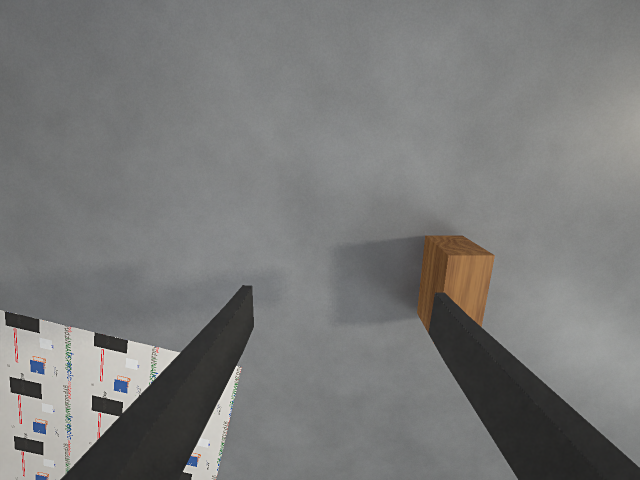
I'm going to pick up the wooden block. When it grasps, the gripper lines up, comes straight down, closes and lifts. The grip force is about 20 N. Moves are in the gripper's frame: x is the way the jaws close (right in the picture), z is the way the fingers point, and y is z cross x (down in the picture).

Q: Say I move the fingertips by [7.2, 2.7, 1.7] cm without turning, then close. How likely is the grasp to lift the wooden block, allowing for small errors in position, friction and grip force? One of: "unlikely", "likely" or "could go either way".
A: could go either way
